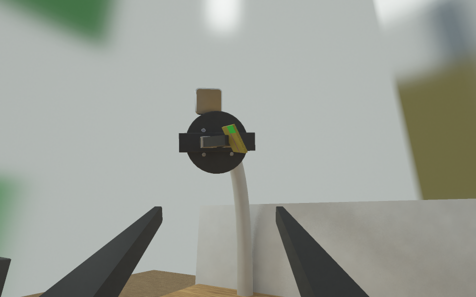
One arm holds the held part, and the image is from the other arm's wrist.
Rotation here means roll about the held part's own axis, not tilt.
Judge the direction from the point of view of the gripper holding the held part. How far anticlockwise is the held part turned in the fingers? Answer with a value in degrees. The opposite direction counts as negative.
-26
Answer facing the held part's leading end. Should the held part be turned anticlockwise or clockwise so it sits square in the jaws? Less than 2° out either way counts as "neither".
Clockwise
